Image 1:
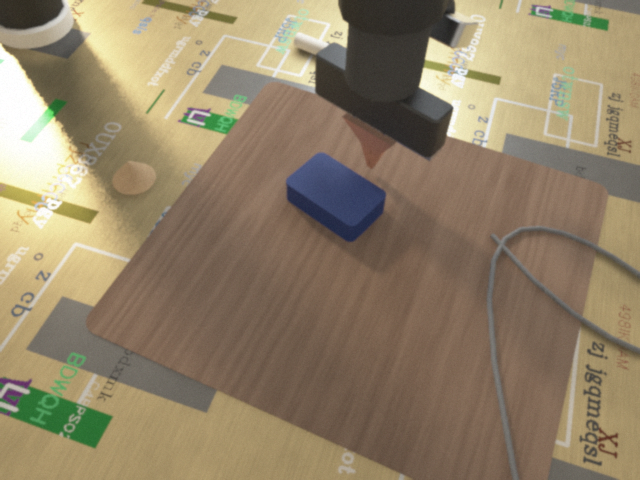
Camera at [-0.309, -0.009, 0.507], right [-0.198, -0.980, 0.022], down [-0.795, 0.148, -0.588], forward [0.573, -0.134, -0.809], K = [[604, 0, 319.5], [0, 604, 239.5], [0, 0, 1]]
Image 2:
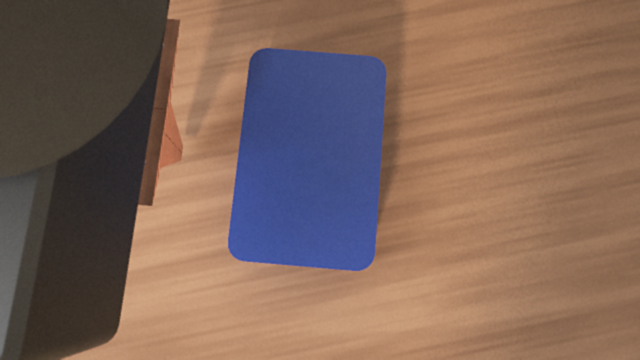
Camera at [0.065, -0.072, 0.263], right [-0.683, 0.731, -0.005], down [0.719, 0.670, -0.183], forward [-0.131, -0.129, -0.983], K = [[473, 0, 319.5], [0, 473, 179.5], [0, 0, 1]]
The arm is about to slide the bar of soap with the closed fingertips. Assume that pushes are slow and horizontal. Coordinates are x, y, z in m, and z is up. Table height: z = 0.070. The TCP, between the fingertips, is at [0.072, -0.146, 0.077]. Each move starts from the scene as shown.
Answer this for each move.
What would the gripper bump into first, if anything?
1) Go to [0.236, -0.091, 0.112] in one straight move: Nothing
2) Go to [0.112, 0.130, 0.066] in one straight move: The bar of soap
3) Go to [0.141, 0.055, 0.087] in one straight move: The bar of soap
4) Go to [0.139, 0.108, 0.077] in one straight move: The bar of soap
